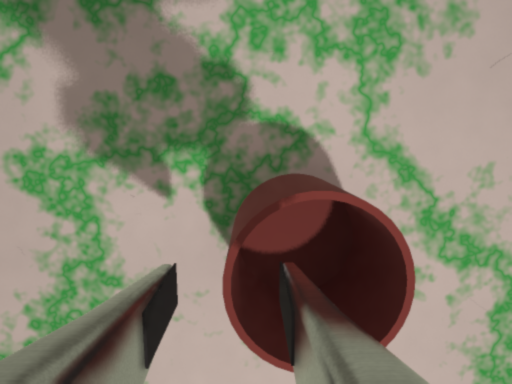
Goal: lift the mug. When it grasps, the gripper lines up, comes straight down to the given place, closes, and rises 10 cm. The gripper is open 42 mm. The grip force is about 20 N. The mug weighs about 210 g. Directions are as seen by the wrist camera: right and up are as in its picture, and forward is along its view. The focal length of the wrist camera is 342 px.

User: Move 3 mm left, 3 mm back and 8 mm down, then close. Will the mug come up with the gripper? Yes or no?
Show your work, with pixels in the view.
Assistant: Open fingertips: (167, 304) and (271, 303)
Their height above the table: 88 mm
Way in: clear.
Between the pads: nothing. They close 6 mm short of it.
Answer: No
